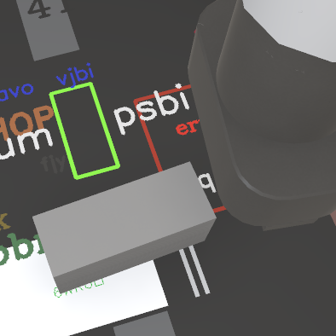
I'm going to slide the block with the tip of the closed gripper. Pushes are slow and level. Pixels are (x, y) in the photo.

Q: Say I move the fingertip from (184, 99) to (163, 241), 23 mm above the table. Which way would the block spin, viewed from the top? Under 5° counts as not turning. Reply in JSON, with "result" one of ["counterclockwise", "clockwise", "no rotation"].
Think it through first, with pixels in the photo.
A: In the photo, it goes mostly down.
The center of mass is at (123, 229).
The push's line passes right of the center of mass.
Pushing down, right of the center of mass, turns it clockwise.
Answer: {"result": "clockwise"}
